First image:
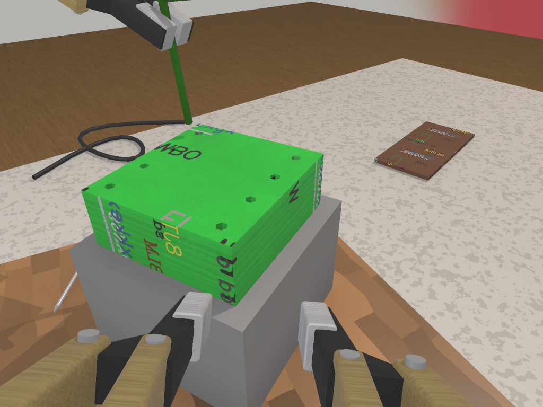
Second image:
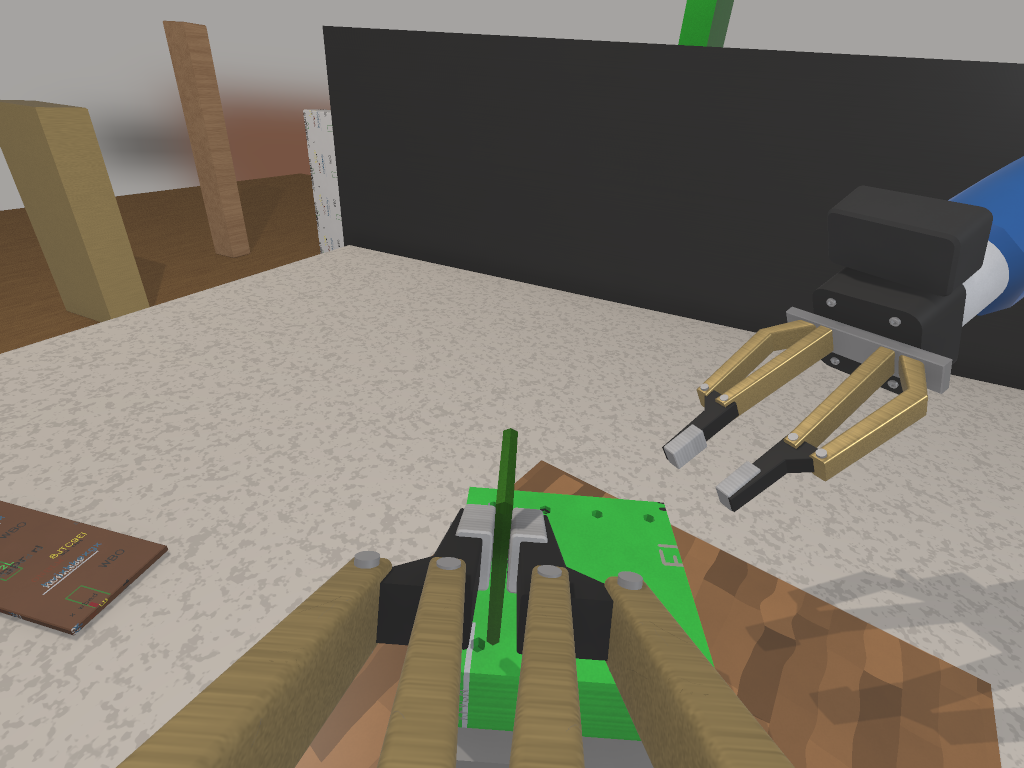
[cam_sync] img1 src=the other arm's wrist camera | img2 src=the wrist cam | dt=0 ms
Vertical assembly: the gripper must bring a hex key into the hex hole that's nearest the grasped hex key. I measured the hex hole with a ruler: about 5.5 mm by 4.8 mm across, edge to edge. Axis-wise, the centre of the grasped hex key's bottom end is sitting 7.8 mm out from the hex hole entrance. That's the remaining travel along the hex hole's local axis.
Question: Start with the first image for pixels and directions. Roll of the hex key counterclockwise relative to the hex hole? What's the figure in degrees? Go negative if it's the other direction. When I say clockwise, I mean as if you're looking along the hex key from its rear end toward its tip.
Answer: 0.0

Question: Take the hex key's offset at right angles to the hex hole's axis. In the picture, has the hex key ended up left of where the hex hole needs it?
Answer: Yes

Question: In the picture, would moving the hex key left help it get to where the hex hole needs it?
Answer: No

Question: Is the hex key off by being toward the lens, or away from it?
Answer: Toward the lens, 2.1 mm.

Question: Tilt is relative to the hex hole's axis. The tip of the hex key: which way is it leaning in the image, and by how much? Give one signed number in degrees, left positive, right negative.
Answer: -5.1°

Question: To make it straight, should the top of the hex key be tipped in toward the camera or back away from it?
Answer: It should be tipped 4.4 degrees in toward the camera.

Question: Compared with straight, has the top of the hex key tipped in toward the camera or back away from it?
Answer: It has tipped 4.4 degrees back away from the camera.

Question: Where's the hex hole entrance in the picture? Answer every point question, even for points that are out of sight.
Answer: (199, 133)

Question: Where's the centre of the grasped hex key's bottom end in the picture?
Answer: (189, 123)

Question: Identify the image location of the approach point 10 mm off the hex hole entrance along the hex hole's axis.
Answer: (197, 118)

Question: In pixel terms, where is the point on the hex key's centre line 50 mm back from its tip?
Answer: (169, 34)

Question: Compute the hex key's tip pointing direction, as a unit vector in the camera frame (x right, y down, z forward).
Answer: [0.11, 0.86, 0.50]

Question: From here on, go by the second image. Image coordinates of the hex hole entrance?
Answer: (477, 644)

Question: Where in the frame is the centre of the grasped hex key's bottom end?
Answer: (493, 638)

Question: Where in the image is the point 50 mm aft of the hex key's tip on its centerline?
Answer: (501, 545)

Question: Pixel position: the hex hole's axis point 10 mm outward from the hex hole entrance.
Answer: (478, 626)

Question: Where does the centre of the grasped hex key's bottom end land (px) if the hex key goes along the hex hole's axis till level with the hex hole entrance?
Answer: (491, 652)

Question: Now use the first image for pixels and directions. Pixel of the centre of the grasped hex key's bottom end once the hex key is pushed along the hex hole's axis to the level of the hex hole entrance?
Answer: (190, 135)

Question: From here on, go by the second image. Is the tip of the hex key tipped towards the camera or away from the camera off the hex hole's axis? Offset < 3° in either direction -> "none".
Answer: Away

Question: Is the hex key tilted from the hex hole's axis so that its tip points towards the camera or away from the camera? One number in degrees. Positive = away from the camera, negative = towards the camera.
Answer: +6.8
